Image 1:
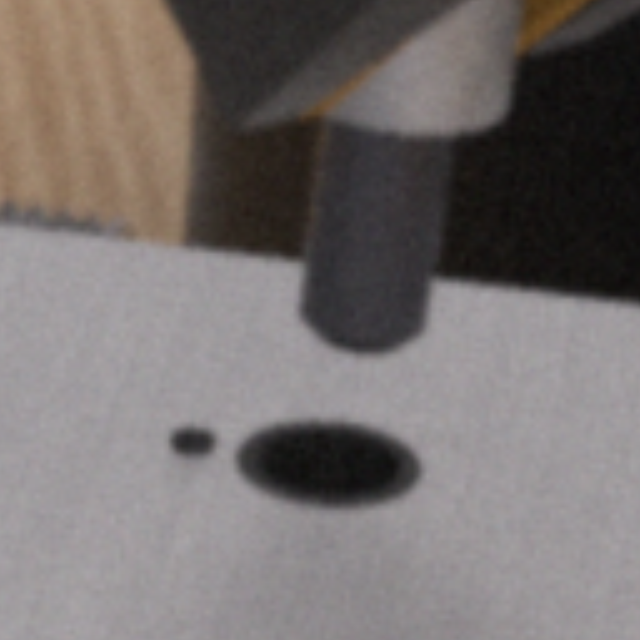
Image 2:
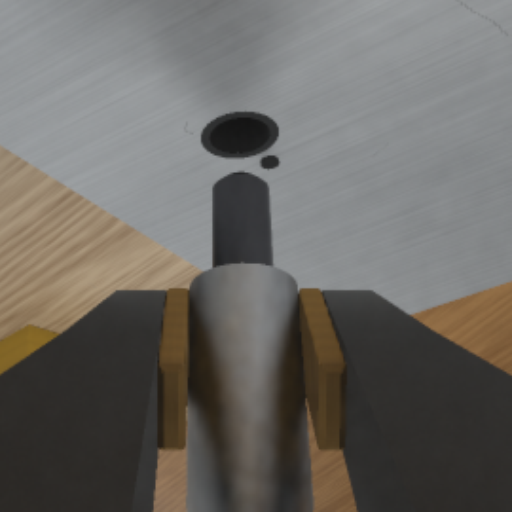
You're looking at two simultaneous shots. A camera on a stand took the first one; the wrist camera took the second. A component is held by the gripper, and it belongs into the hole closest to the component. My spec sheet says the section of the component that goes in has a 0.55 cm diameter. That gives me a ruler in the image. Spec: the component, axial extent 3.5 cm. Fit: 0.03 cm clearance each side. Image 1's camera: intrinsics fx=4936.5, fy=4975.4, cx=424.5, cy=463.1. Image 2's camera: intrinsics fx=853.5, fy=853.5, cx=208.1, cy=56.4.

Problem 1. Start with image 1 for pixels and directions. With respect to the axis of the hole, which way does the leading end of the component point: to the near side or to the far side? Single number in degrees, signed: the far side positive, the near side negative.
-3
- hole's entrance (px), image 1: [328, 463]
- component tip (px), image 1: [359, 336]
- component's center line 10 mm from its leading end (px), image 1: [390, 113]
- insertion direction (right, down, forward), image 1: [-0.08, 0.88, 0.46]
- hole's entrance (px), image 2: [239, 135]
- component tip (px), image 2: [240, 183]
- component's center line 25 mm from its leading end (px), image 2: [248, 458]
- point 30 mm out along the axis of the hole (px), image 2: [278, 445]
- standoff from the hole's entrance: 6.1 mm
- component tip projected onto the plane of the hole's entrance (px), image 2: [234, 132]
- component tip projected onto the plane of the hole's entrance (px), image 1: [349, 465]
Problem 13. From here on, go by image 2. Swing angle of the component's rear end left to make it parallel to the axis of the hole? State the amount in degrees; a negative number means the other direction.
-4
